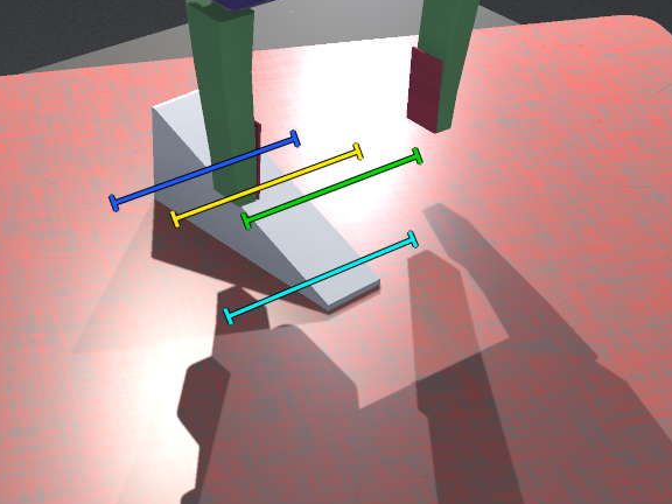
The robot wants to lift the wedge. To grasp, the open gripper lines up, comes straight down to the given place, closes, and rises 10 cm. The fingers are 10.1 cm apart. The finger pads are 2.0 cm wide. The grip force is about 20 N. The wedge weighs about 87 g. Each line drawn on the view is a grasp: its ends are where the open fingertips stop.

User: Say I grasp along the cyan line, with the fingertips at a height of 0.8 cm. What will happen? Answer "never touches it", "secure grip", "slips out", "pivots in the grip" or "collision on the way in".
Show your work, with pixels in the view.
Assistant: Open fingertips: (228, 316) and (412, 239)
Way in: clear.
The fingers overlap it by 0.4 cm from their tips.
Width at the pads: 3.0 cm
Once gripped, the pads press on it head-on.
Weight: about 87 g
Center of mass: (237, 192), 6.0 cm horizontally from the middle of where it's gripped
The pads can hold that.
Answer: secure grip
